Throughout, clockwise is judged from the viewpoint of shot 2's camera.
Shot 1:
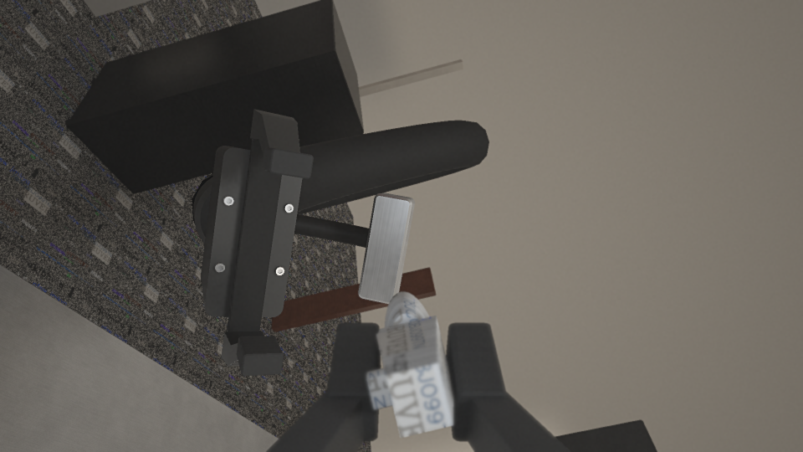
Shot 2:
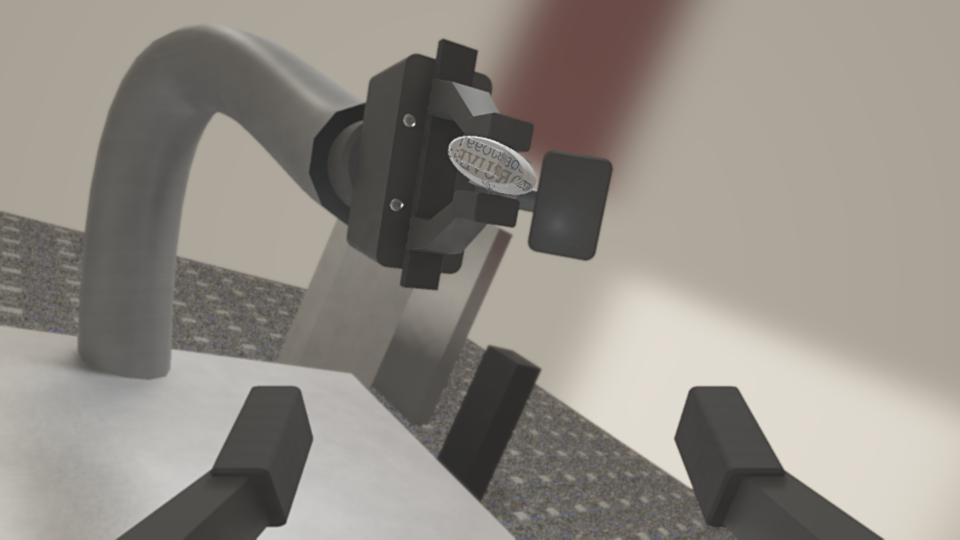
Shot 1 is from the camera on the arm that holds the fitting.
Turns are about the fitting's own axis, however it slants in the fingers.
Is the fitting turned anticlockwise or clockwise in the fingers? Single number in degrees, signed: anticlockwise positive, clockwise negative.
-13

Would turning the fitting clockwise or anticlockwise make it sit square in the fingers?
Anticlockwise
